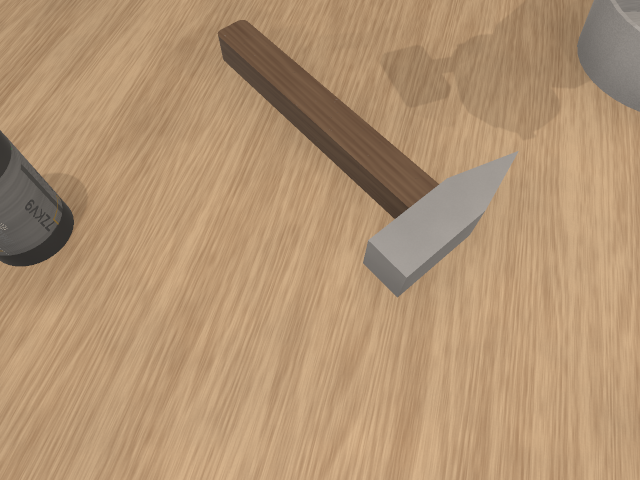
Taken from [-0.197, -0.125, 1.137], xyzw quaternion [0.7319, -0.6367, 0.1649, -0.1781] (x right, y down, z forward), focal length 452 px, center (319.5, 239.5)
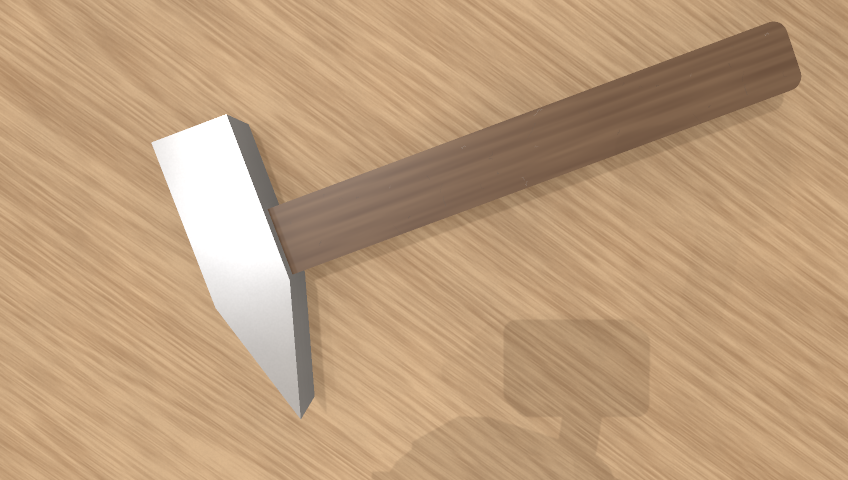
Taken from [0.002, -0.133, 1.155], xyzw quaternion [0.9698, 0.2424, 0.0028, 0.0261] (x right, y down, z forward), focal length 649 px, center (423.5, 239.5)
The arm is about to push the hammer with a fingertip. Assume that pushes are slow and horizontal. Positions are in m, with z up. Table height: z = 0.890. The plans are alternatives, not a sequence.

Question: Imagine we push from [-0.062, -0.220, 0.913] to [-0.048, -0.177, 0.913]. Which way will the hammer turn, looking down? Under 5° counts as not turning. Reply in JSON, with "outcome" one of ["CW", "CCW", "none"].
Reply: {"outcome": "none"}

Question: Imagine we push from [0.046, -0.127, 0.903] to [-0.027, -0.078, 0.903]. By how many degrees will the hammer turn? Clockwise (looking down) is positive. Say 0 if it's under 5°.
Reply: -41
